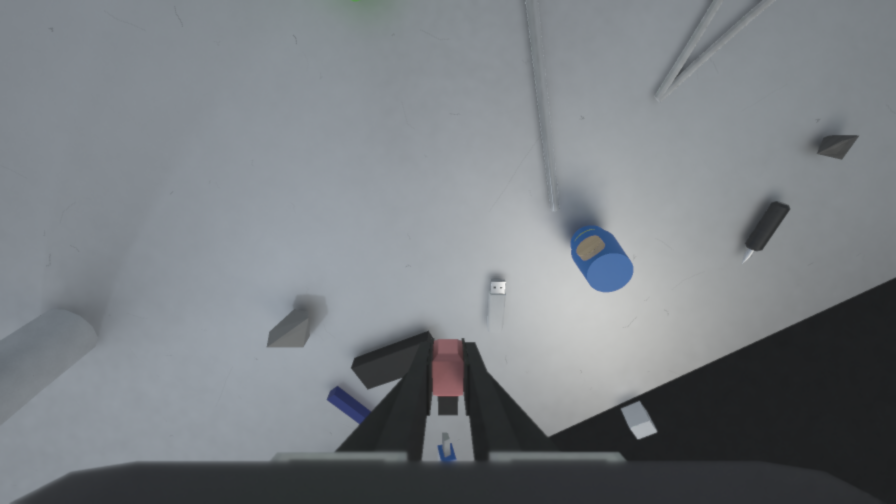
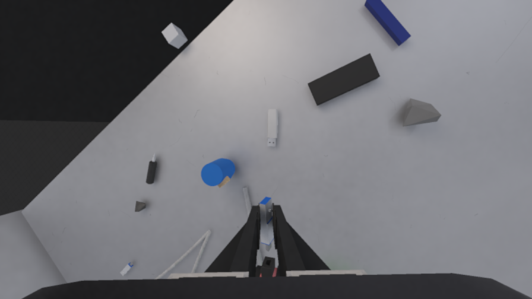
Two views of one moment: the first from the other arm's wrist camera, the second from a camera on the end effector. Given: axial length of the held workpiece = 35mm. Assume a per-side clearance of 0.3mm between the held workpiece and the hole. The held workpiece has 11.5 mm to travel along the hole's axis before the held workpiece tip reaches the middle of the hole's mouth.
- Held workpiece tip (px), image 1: [446, 436]
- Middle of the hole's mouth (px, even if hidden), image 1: [447, 406]
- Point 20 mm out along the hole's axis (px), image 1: [447, 452]
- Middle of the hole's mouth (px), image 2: [268, 262]
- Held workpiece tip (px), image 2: [268, 248]
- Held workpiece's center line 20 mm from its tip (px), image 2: [266, 221]
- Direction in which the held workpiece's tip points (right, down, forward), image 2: [0.05, 0.95, 0.30]
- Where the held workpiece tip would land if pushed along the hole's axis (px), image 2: [268, 263]
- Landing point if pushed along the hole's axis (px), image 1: [445, 409]
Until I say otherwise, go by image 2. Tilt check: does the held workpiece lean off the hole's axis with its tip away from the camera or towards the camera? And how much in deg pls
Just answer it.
1° away
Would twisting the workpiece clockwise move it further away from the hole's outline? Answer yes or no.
Yes
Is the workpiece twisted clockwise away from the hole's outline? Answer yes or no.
Yes
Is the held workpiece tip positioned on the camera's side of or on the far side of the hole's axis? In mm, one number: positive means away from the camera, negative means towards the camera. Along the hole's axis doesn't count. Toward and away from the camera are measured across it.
-2
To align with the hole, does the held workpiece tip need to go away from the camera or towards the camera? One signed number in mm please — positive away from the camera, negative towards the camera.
2
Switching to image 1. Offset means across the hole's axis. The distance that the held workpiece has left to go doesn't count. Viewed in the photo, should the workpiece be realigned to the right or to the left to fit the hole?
Right
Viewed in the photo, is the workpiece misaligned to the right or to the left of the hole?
Left
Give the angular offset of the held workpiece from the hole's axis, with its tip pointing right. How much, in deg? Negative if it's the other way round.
-2
